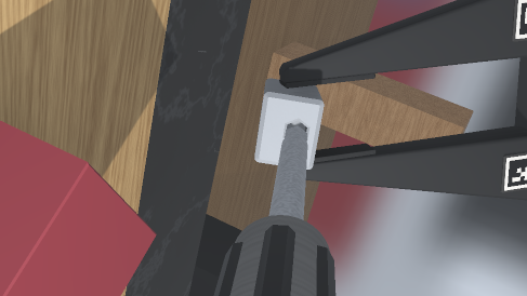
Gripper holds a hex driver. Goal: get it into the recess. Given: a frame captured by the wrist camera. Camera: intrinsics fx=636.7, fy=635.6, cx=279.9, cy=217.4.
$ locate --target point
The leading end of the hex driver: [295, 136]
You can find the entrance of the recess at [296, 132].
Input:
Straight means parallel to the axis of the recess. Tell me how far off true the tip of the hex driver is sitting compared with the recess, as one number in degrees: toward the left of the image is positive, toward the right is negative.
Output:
-4°

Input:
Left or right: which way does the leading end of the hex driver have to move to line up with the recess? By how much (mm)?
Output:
Right, 0.9 mm

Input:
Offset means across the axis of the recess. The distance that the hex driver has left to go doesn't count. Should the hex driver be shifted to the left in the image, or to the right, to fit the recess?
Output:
It should be shifted to the right.

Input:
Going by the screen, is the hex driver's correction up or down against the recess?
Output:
The correction is down on the screen.

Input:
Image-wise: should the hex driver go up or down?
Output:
Down

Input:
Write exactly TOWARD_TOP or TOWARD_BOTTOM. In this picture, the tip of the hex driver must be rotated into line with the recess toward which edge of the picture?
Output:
TOWARD_BOTTOM

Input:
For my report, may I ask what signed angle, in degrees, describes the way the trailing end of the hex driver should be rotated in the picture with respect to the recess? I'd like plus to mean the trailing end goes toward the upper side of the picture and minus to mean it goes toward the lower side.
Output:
+5°
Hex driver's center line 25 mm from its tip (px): [292, 162]
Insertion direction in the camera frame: [0.00, -0.34, 0.94]
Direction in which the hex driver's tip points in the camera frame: [0.06, -0.41, 0.91]

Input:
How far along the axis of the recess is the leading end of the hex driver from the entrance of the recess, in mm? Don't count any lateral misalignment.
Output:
Unclear when looking along the axis: about 7 to 31 mm. A look from the side would settle it.
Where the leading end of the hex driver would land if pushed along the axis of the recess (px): [294, 123]
